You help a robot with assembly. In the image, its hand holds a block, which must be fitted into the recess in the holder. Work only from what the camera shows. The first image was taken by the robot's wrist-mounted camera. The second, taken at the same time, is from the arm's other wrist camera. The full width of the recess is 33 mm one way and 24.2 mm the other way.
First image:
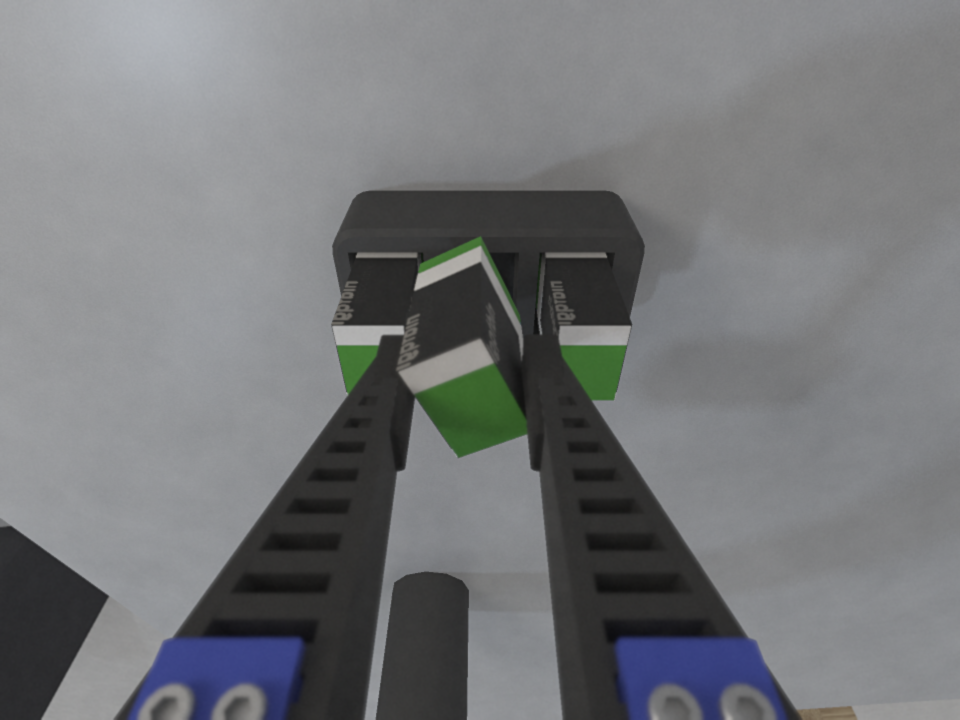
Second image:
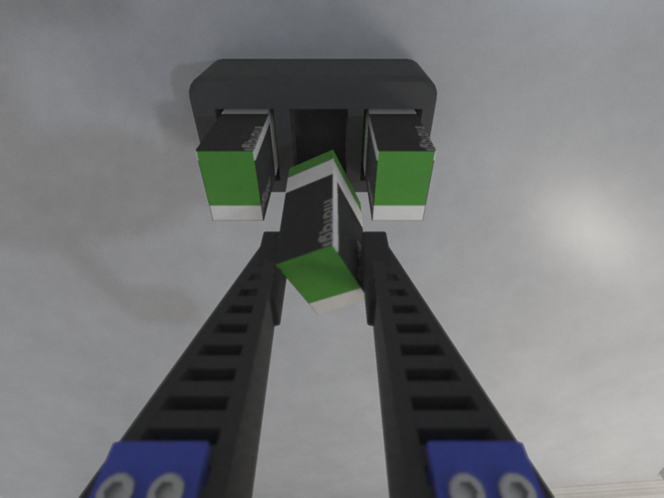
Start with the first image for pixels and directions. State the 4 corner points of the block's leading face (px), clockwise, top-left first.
(420, 263), (480, 235), (519, 314), (463, 337)
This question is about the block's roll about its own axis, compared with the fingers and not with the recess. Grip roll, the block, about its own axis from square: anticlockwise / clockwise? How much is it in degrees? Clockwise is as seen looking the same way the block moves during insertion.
Anticlockwise, 25.5°
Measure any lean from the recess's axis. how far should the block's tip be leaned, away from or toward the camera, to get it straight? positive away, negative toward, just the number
-5.4°
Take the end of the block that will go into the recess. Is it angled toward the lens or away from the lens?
Away from the lens
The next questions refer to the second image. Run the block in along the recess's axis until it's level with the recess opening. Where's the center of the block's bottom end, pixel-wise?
(326, 170)
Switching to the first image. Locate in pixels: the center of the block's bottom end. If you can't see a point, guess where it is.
(471, 289)
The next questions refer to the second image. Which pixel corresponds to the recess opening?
(319, 147)
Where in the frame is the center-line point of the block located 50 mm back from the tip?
(324, 272)
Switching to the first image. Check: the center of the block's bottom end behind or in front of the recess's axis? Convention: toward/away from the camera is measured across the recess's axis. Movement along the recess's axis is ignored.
In front
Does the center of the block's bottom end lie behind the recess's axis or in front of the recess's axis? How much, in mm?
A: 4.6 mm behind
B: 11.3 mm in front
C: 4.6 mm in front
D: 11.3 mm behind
B
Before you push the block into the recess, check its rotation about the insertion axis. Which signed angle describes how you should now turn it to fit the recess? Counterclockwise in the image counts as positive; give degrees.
-25.5°
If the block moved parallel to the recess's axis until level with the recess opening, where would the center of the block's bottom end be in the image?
(472, 266)
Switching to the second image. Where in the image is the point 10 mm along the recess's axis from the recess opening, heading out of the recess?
(318, 156)
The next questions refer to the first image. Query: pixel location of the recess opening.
(481, 295)
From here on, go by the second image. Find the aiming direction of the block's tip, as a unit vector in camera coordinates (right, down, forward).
[0.00, -0.70, 0.72]
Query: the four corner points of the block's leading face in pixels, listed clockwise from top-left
(289, 167), (332, 149), (360, 201), (320, 216)
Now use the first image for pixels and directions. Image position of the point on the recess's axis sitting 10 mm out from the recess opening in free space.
(481, 312)
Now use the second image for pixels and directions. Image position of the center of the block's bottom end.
(326, 185)
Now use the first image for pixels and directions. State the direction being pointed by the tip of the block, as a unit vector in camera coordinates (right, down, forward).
[0.00, -0.57, 0.82]
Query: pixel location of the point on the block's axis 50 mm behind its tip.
(468, 390)
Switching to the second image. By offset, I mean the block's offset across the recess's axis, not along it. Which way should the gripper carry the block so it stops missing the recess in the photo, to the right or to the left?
It should carry it to the left.
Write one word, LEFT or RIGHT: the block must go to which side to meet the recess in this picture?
LEFT
